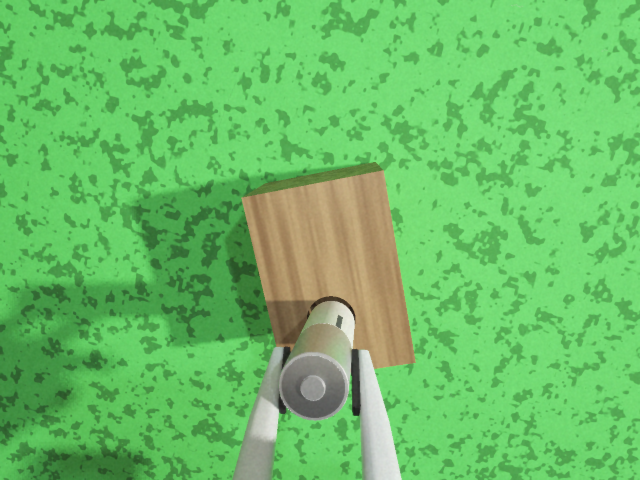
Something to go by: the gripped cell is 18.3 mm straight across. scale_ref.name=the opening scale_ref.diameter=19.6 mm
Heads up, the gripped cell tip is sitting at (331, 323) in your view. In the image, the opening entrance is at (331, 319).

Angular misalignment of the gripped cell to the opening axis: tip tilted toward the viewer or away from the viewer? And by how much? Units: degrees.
Away, 8.5°

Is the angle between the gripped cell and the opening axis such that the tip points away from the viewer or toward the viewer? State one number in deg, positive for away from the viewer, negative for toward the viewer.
8.5

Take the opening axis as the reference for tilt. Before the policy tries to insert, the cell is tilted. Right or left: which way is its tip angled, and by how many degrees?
Right, 2.9 degrees

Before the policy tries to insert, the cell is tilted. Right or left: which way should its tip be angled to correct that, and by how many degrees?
Left, 2.9 degrees

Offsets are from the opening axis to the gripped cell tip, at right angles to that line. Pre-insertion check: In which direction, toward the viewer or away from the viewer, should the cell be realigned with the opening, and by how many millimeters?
Toward the viewer, 1 mm

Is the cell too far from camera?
Yes
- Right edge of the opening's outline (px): (355, 321)
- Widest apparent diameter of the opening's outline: 49 px
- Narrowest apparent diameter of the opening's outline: 45 px
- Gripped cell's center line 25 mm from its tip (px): (326, 341)
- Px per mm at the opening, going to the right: 2.5
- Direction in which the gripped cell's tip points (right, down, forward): [0.10, -0.07, 0.99]
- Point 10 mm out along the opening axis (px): (330, 329)
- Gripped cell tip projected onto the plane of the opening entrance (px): (331, 320)
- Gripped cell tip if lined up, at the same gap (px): (330, 321)
